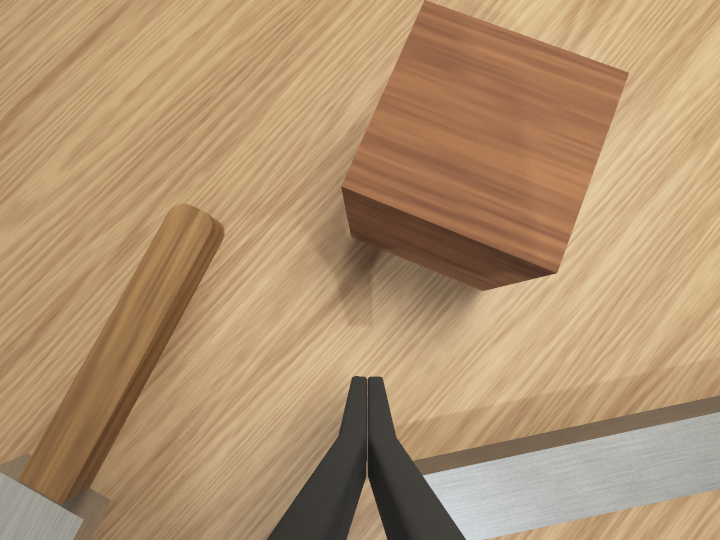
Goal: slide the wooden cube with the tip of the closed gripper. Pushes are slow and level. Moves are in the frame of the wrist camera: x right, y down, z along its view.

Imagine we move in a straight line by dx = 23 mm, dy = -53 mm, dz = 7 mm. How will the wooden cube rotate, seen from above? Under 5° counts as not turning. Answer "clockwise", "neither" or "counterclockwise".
neither

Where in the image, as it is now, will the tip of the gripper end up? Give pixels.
[439, 224]

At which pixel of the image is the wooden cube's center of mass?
[459, 173]

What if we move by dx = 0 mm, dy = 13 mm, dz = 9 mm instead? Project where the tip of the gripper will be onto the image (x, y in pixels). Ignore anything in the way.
[366, 424]

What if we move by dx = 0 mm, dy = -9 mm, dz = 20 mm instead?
[366, 349]
